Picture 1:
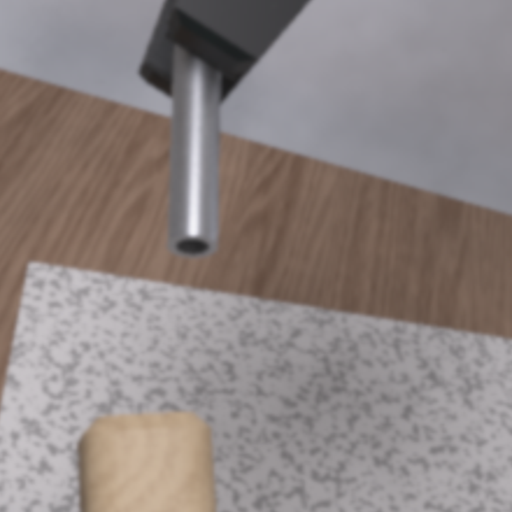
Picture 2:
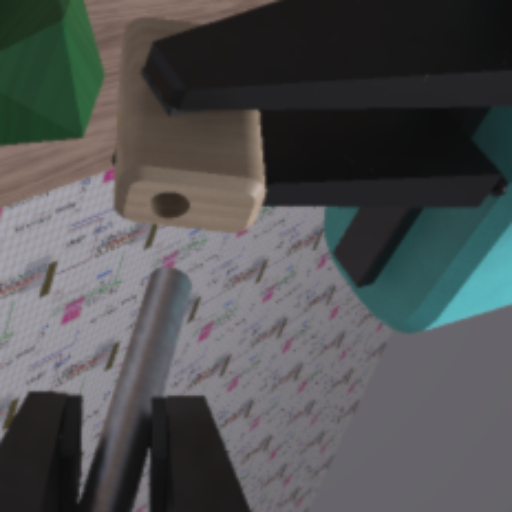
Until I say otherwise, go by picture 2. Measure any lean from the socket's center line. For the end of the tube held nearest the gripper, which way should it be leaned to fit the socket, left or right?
right
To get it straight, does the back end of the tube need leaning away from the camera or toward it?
Away from the camera
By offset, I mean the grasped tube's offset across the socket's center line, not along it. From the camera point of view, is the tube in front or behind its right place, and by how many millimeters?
In front, 8.1 mm
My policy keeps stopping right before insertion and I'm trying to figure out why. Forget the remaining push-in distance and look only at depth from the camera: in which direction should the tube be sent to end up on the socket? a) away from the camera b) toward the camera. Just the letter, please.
a
